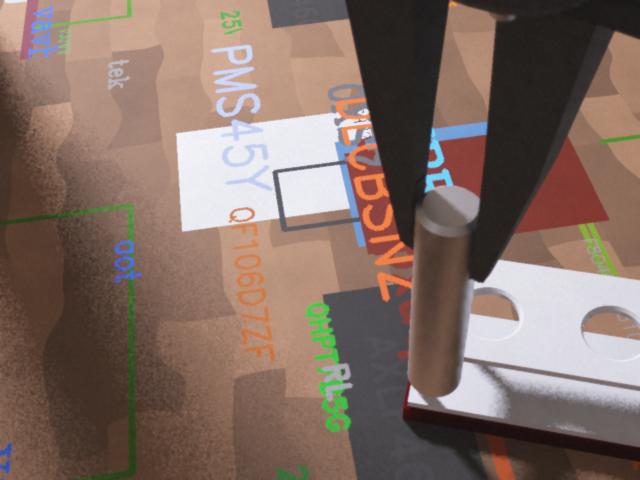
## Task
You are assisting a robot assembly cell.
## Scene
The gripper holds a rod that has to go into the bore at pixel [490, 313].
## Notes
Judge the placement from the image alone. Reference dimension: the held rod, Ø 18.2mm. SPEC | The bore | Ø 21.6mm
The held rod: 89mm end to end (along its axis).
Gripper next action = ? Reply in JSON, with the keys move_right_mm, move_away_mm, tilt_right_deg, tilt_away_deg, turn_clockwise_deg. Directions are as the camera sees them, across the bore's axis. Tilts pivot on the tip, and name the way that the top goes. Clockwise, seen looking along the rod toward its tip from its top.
{"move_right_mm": 16.1, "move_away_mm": 30.7, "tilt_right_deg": 0, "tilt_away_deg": 1, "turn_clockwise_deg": 0}
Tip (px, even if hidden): (434, 376)
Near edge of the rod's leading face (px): (431, 395)
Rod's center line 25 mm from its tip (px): (437, 336)
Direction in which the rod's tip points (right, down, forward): [0.05, 0.64, 0.77]
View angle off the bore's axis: 36°
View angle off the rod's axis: 30°
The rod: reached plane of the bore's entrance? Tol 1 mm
Yes
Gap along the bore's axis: 0 mm
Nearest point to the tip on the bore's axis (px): (490, 312)
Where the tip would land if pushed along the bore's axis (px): (434, 377)
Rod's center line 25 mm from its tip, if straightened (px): (438, 335)
